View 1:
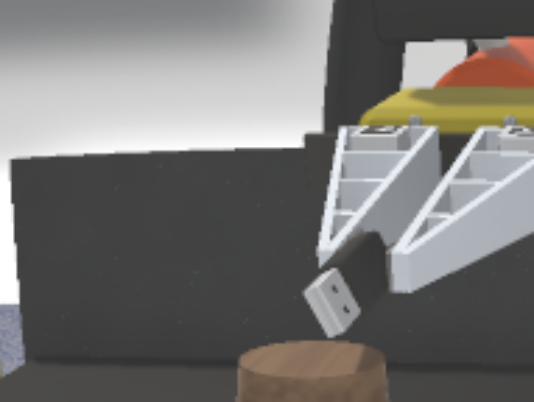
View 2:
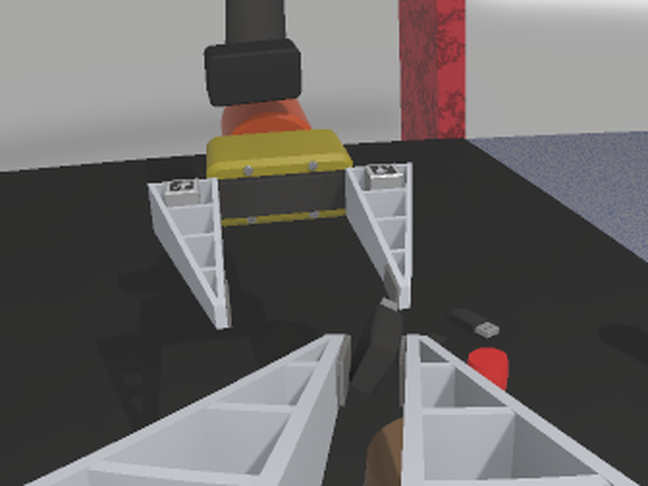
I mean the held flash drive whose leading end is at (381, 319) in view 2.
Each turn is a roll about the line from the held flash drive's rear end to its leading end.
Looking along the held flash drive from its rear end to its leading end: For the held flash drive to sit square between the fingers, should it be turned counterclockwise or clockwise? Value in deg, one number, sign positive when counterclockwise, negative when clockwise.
+25.9
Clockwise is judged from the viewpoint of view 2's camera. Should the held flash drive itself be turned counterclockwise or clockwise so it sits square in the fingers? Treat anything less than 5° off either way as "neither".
Counterclockwise
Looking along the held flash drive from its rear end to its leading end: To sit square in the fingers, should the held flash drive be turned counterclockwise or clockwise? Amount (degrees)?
Counterclockwise, 25.9°
